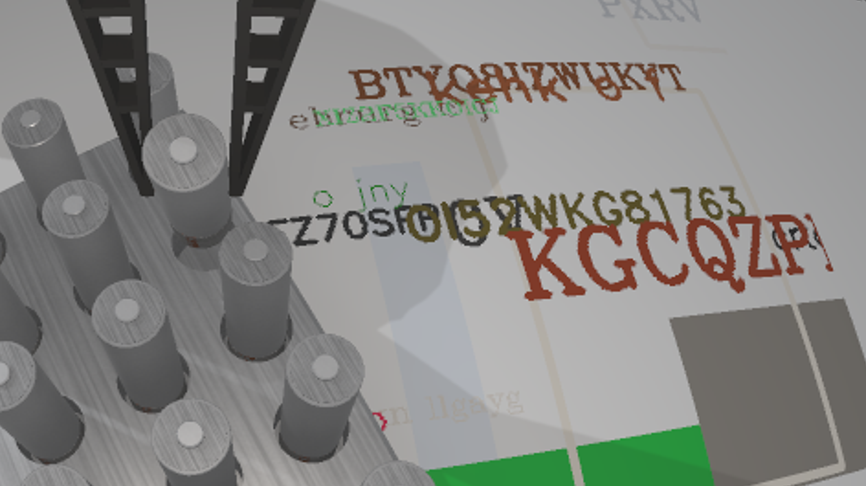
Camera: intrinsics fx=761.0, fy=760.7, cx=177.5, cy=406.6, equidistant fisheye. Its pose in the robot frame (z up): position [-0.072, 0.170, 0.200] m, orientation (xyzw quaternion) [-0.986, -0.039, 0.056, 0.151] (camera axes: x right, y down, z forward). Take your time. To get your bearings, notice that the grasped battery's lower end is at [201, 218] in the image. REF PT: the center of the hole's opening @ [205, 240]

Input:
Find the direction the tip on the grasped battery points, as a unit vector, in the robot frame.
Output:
[-0.03, 0.31, -0.95]

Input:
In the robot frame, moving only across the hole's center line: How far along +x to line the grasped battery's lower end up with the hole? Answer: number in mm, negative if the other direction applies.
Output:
-0.2

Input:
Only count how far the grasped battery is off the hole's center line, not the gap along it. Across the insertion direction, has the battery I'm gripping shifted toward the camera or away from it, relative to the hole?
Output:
It has shifted toward the camera.

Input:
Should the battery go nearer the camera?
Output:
No

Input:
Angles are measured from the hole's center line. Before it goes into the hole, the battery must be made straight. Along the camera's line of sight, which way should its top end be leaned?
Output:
Away from the camera

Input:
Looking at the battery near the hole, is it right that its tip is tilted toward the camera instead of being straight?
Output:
No

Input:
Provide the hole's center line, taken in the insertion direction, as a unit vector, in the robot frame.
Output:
[0.00, 0.00, -1.00]

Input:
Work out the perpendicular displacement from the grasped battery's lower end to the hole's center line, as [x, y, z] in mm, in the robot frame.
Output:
[-0.2, 2.5, 0.0]
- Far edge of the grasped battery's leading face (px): [197, 189]
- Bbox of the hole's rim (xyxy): [171, 212, 240, 271]
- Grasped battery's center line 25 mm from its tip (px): [194, 190]
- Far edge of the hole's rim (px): [201, 212]
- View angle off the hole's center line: 30.4 degrees
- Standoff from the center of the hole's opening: 14.6 mm
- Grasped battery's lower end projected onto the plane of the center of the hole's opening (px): [205, 249]
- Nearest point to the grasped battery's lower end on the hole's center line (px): [201, 209]
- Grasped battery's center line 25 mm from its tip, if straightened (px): [192, 155]
